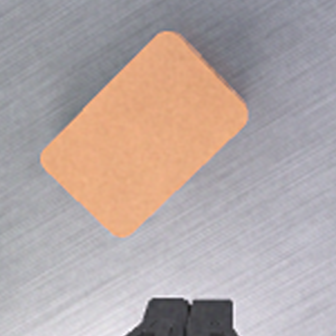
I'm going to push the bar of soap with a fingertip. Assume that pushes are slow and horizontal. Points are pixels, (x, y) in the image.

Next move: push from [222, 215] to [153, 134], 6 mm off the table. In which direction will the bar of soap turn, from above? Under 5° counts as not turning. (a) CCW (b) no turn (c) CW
b
